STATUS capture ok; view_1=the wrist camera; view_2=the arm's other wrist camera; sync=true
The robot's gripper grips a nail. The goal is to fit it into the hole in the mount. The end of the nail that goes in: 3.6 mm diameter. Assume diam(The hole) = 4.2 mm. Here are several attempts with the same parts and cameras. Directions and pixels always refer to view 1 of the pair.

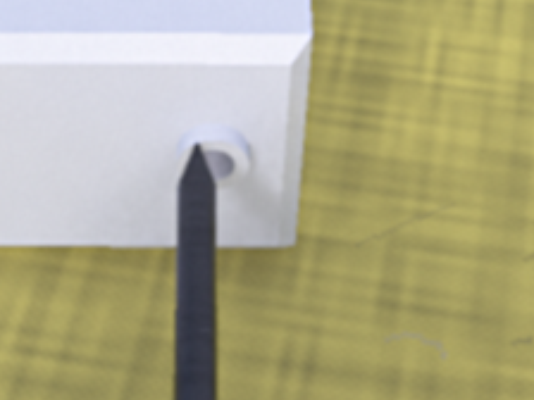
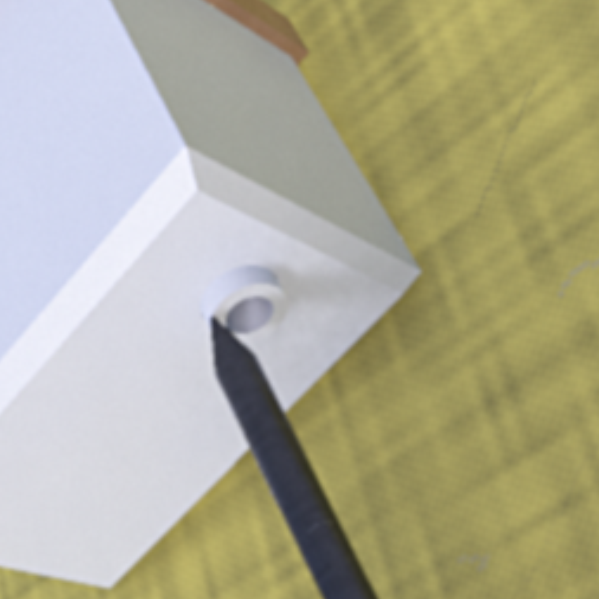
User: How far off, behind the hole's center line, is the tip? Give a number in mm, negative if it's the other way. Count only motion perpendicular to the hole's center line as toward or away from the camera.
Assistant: -3.0
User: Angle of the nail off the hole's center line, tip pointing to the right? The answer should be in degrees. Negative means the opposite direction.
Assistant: 0
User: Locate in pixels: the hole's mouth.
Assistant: x=213, y=165

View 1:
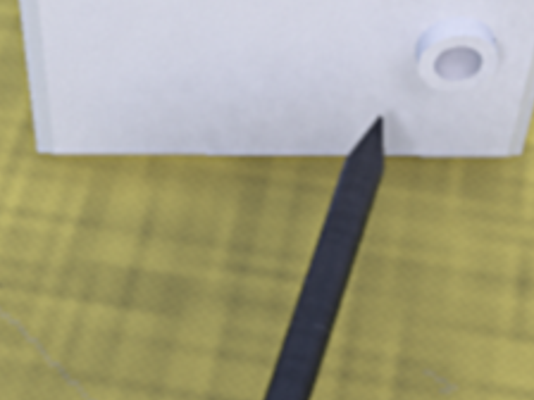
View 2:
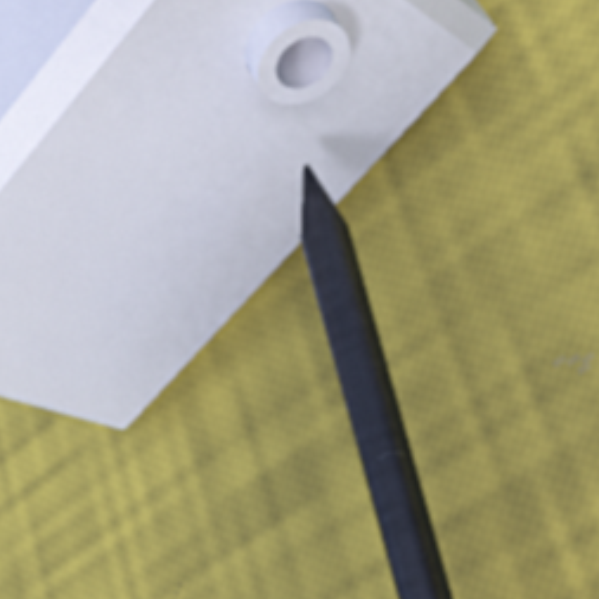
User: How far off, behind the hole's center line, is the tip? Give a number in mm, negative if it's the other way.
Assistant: 4.5
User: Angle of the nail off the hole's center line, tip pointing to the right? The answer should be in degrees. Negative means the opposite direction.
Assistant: 19
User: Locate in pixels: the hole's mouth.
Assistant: x=458, y=63

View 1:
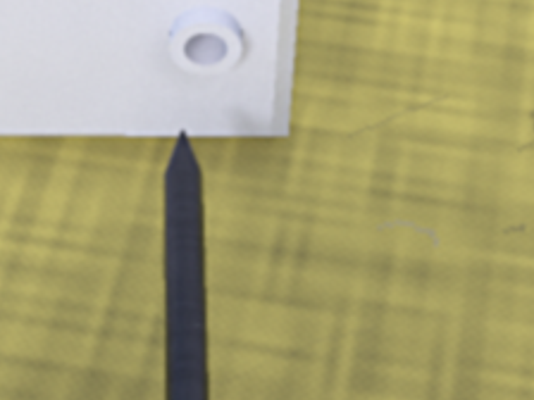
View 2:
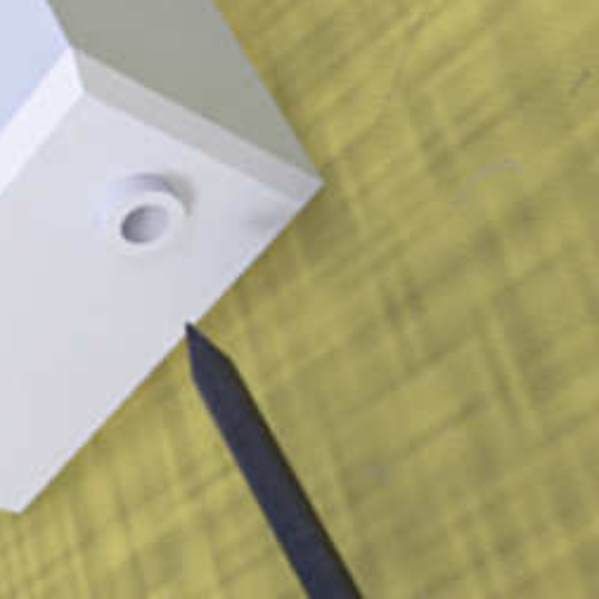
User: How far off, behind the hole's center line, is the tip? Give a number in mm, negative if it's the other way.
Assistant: 2.3
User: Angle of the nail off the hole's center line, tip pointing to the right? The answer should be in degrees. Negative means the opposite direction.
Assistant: -1
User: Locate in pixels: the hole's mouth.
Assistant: x=205, y=49
